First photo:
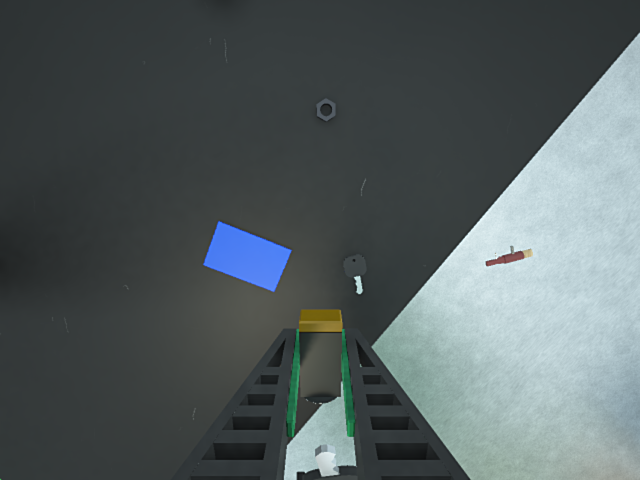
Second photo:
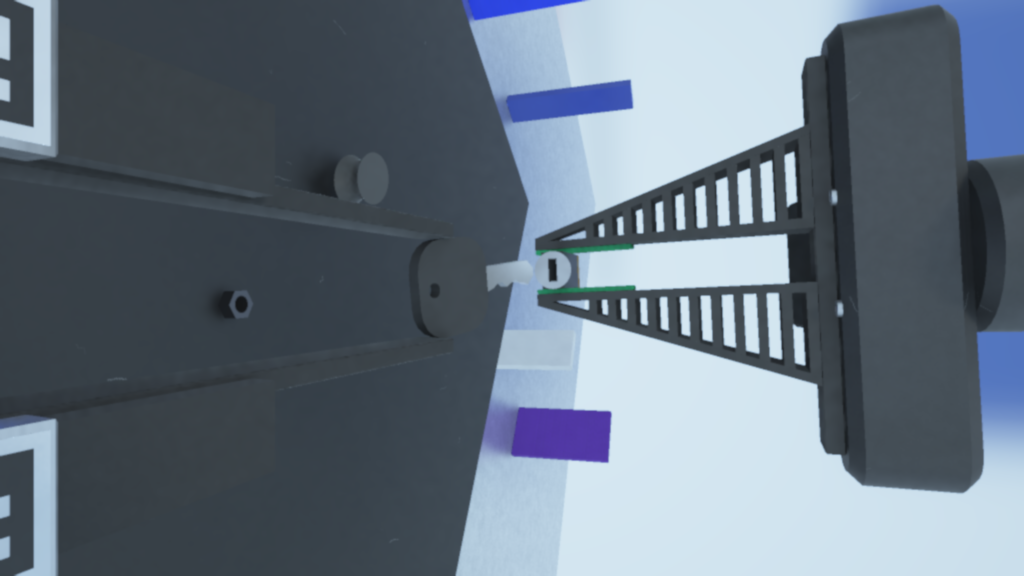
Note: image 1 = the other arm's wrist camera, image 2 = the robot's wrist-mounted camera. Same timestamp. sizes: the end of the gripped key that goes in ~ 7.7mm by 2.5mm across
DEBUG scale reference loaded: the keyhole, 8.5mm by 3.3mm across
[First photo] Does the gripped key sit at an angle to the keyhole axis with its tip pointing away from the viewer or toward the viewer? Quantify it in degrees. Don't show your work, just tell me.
Toward, 20°

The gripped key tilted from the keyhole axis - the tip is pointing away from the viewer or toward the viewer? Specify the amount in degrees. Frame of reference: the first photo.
Toward, 20°

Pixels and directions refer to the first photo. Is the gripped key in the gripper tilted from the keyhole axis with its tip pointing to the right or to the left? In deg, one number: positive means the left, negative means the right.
7

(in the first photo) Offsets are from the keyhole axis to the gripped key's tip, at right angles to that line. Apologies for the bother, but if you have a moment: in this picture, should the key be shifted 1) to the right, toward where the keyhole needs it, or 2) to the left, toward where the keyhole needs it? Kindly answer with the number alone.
2

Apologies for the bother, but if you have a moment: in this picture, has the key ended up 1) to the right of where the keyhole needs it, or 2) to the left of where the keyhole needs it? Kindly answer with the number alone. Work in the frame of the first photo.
1

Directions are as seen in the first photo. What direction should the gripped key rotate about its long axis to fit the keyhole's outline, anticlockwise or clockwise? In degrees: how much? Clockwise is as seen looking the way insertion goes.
Anticlockwise, 3°

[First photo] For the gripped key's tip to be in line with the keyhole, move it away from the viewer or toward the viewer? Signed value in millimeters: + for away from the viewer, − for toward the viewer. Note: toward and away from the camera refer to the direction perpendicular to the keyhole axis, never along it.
0
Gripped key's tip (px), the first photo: [324, 448]
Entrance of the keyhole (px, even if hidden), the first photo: [320, 388]
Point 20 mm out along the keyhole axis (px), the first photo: [320, 434]
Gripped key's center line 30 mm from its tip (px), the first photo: [332, 478]
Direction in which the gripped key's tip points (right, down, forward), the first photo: [-0.12, -0.80, -0.58]
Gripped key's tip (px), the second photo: [529, 271]
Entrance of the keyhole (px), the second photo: [552, 270]
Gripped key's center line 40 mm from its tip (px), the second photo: [440, 288]
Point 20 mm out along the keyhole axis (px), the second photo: [537, 268]
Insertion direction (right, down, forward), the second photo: [0.32, 0.00, 0.95]
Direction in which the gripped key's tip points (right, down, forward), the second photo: [0.62, -0.14, 0.78]
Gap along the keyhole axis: 27 mm
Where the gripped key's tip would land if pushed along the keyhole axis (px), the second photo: [551, 273]
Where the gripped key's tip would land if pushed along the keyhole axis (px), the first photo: [324, 387]

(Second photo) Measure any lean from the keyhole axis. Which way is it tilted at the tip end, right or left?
right

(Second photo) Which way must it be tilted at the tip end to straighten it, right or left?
left
